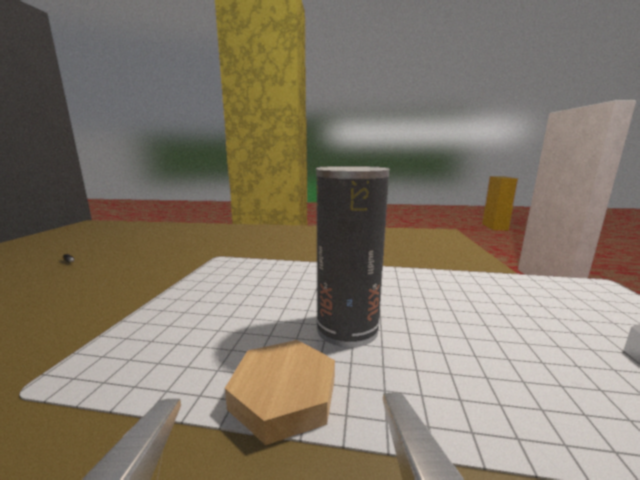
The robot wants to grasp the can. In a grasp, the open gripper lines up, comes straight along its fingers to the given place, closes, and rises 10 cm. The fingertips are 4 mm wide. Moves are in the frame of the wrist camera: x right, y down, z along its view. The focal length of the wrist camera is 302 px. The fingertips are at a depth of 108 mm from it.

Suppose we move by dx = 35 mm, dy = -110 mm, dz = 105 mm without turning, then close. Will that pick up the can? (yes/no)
no
